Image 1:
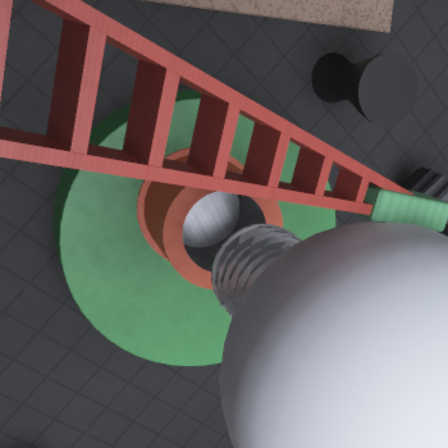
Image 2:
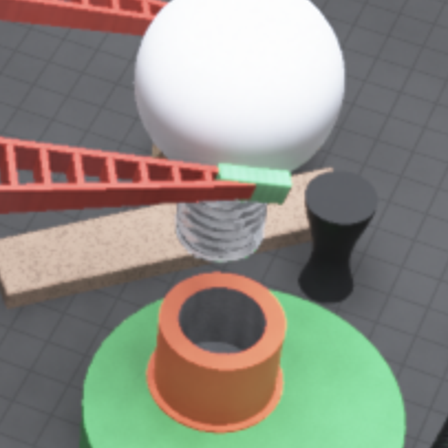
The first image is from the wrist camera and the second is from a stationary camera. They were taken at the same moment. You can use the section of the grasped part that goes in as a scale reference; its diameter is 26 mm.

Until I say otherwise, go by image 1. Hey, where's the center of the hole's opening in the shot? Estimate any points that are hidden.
[225, 232]

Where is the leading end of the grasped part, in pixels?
[258, 270]

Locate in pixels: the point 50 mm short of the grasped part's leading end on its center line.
[354, 355]

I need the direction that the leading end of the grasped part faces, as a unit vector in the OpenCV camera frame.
[-0.50, -0.38, 0.78]

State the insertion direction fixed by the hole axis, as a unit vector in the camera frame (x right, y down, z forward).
[-0.48, -0.39, 0.78]

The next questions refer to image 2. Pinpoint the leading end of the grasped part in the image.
[218, 232]

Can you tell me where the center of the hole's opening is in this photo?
[222, 320]

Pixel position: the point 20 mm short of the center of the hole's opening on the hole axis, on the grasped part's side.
[228, 276]

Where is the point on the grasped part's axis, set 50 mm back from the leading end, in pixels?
[235, 105]

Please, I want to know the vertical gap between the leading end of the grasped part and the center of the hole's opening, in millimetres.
38.0 mm

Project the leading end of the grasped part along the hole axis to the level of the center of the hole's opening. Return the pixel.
[208, 318]

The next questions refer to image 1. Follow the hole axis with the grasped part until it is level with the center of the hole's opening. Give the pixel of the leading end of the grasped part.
[213, 227]

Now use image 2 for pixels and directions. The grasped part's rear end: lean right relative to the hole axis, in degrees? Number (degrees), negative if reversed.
0

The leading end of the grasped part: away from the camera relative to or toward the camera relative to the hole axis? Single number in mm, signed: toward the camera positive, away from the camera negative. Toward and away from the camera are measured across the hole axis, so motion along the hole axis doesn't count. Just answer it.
-0.1

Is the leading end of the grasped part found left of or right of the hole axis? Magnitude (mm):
left, 4.3 mm

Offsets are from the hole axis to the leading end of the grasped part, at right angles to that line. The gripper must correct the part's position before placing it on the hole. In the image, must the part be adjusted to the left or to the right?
To the right

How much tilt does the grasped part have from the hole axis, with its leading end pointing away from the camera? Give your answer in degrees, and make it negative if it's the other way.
-1

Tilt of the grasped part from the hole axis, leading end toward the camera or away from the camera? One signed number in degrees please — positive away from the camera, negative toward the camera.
-1
